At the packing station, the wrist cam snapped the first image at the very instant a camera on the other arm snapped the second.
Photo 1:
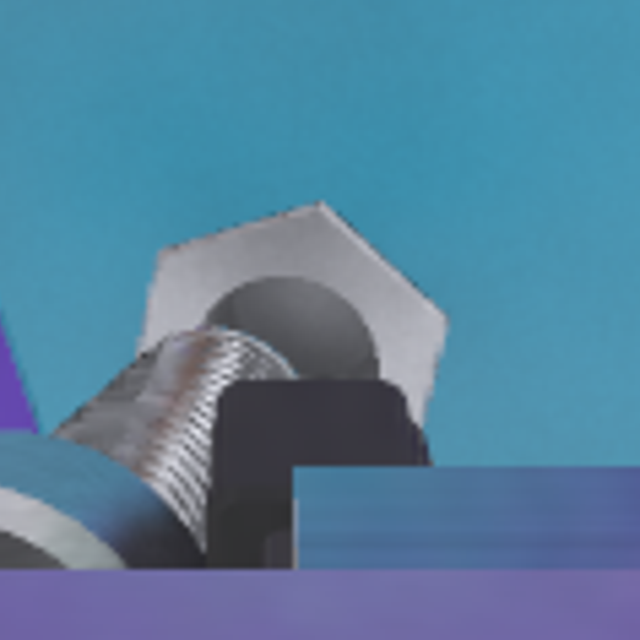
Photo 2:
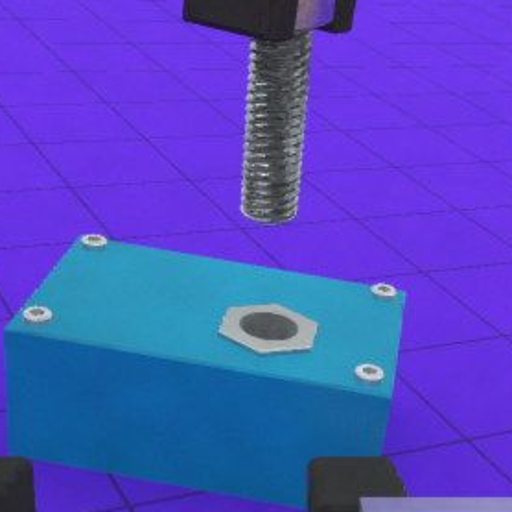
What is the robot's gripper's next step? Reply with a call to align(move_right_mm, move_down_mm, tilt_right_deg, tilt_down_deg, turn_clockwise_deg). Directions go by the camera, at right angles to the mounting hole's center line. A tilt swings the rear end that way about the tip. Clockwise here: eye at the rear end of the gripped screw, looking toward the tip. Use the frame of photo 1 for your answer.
align(1.6, 2.4, 6, 0, 0)
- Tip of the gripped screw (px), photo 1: (217, 422)
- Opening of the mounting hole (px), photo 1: (283, 369)
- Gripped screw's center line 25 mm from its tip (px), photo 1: (108, 542)
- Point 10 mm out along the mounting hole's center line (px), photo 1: (270, 402)
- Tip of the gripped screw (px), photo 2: (268, 212)
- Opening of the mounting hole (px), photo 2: (269, 326)
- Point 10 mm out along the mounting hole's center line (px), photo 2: (273, 284)
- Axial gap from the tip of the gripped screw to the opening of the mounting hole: 26.0 mm
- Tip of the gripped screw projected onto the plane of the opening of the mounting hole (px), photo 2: (256, 325)
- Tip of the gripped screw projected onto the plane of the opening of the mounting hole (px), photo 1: (260, 335)

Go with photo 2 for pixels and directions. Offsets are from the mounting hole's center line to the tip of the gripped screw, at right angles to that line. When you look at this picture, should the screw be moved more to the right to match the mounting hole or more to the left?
right

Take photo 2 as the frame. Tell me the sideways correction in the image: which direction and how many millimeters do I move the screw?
Right, 2.9 mm
